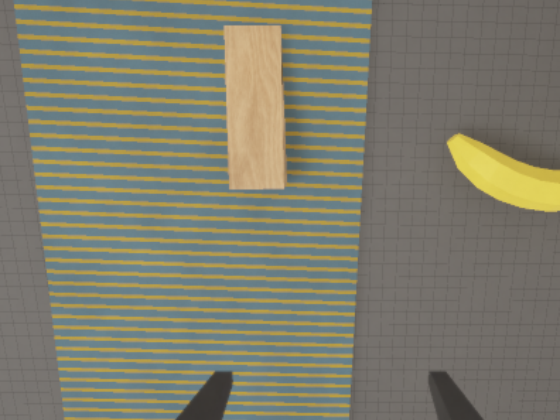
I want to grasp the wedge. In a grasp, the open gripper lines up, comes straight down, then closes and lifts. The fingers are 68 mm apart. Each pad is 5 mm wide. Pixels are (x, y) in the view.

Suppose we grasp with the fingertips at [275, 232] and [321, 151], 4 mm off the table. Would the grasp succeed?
No.
